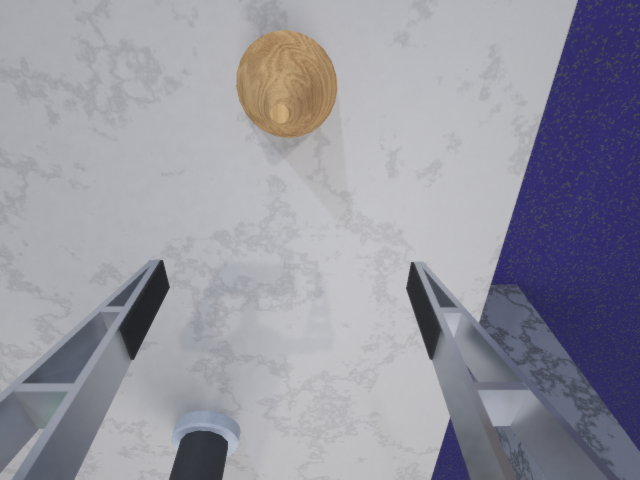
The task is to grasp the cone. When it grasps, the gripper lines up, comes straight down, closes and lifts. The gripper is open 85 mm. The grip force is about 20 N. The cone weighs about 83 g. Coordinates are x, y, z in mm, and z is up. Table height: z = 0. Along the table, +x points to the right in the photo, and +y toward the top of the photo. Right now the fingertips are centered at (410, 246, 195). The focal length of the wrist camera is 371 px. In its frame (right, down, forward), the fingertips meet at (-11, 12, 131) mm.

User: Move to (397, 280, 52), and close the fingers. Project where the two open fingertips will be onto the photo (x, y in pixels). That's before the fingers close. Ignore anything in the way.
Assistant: (208, 92) and (344, 94)

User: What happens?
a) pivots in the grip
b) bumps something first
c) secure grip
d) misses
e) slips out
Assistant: c
